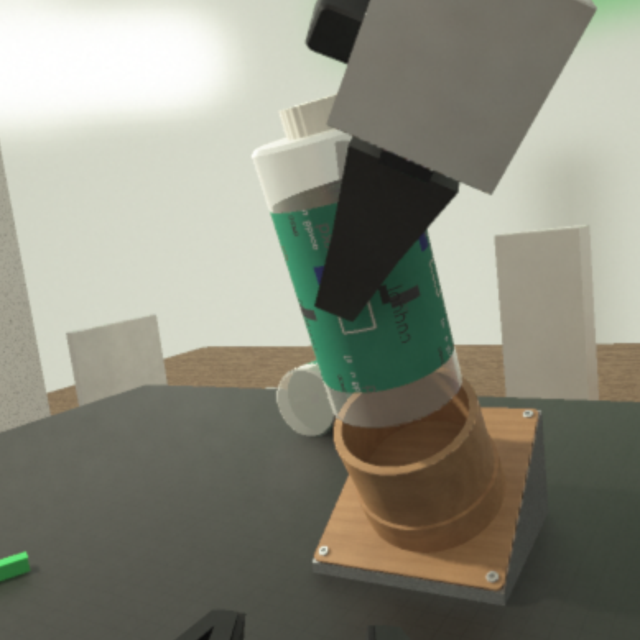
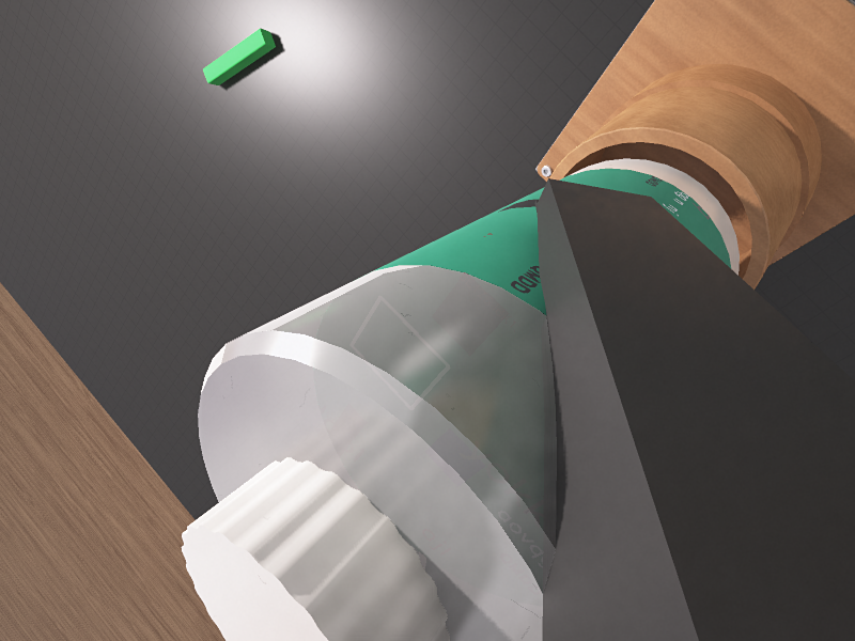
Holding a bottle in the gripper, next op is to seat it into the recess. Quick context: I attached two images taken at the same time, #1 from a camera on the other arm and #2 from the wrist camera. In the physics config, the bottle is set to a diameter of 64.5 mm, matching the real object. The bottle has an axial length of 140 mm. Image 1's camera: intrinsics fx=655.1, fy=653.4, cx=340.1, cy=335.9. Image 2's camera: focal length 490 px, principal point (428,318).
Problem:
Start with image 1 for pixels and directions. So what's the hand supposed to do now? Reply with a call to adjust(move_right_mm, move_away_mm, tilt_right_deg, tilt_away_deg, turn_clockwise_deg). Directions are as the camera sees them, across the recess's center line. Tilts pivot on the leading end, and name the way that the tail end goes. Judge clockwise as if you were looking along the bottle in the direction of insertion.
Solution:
adjust(-0.7, 0.2, -6, -14, 0)
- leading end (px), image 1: (397,394)
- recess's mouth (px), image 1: (403,415)
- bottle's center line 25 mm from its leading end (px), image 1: (384,348)
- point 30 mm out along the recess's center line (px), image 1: (386,371)
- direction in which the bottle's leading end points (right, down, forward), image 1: [0.27, 0.90, 0.34]
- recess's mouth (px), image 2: (637,240)
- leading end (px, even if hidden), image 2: (621,262)
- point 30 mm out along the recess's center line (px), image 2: (597,286)
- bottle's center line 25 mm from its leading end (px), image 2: (597,289)
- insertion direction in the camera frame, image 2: [0.64, -0.55, 0.54]
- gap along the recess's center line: 14.4 mm
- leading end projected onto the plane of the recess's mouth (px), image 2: (639,241)
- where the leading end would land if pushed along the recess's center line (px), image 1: (405,415)
